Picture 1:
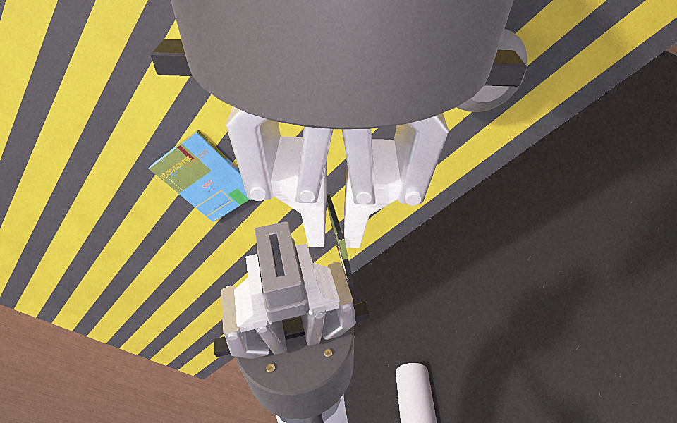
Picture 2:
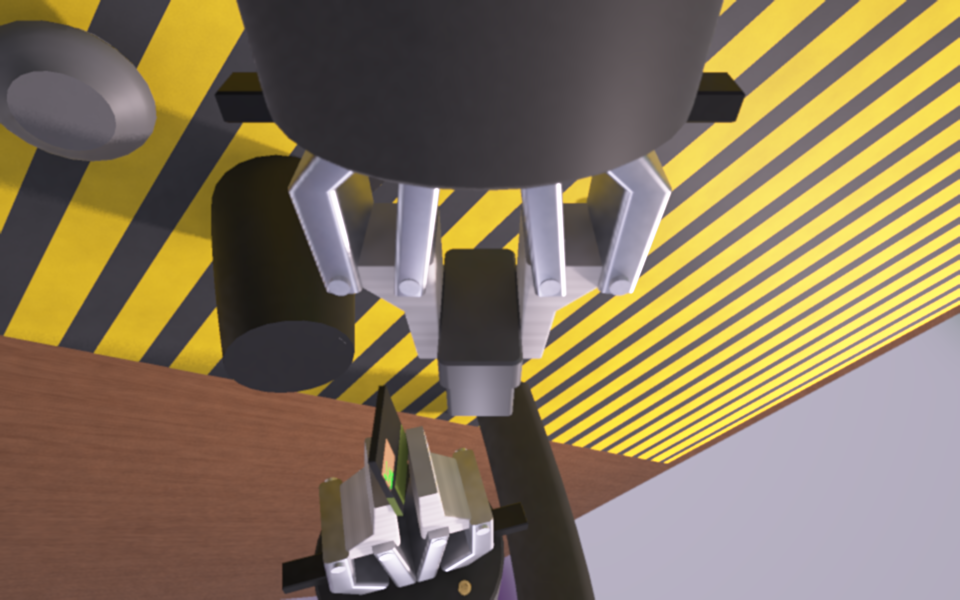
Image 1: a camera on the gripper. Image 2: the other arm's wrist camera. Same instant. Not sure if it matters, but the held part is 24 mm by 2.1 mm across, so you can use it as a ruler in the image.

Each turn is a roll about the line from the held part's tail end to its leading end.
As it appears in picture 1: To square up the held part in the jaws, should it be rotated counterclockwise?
no
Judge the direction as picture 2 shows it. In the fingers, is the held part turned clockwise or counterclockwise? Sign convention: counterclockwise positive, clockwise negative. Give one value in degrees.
-15
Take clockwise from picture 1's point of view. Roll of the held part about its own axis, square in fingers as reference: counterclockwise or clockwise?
counterclockwise
